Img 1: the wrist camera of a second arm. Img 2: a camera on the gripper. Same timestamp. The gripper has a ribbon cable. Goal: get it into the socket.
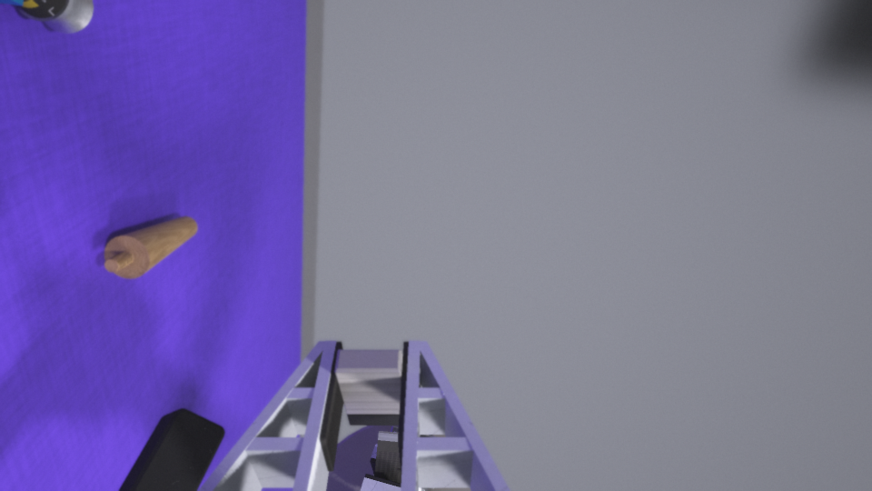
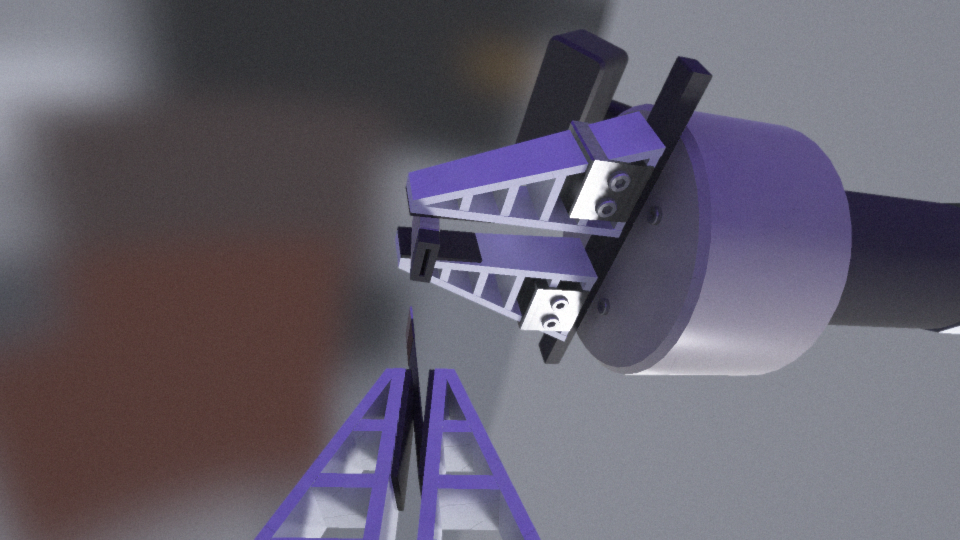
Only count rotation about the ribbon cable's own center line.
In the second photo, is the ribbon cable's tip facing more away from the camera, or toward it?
Away
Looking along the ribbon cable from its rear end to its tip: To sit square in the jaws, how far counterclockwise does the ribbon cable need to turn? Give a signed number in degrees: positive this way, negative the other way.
11
